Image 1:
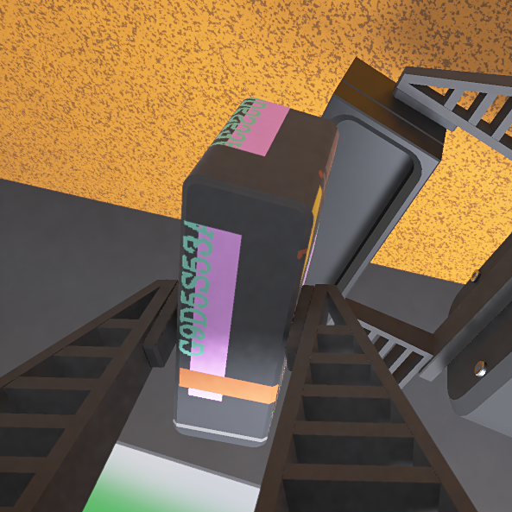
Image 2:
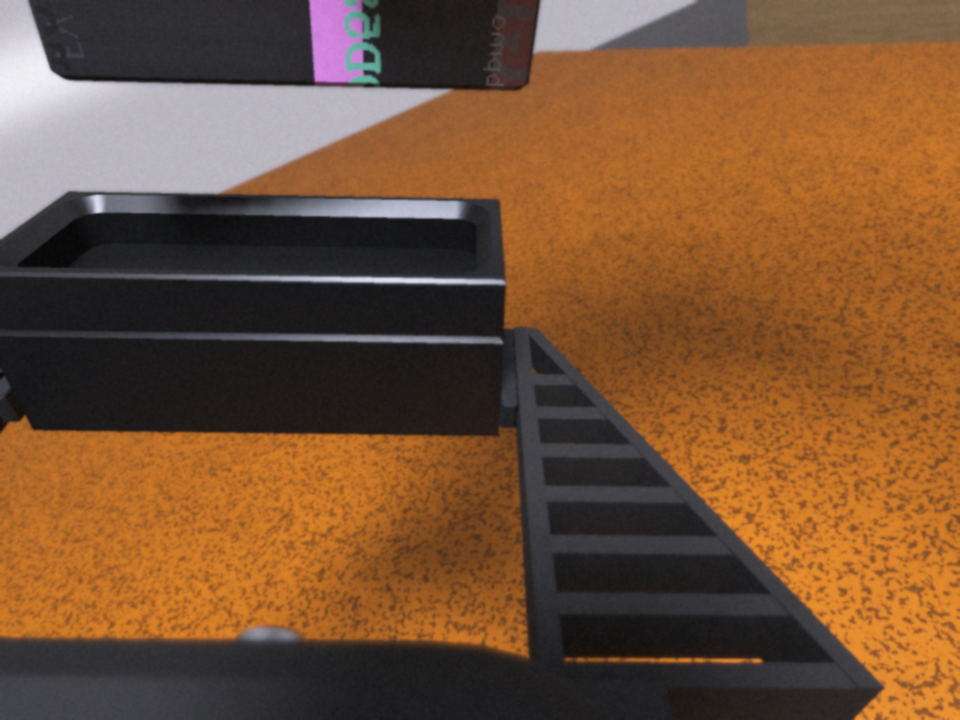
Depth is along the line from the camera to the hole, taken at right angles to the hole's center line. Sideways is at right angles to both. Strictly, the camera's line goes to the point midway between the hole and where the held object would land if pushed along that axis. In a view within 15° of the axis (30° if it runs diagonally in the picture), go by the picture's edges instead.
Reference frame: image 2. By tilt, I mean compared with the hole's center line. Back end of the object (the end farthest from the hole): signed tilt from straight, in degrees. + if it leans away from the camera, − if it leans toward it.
-5°
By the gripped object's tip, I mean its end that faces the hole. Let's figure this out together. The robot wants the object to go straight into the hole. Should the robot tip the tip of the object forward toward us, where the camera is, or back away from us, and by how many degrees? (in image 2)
Forward toward us, 5 degrees.
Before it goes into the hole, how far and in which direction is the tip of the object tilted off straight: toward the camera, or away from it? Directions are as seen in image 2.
5° away from the camera
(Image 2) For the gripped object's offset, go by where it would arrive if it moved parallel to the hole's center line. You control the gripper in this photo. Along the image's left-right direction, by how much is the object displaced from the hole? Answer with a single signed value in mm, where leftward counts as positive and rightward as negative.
-9.8 mm
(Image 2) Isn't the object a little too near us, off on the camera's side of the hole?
No
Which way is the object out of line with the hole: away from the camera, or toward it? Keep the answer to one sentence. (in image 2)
It is out of line away from the camera.
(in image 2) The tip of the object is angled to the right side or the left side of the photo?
It is angled to the left side.
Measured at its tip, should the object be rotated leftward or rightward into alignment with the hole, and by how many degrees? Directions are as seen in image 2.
Rightward, 3°
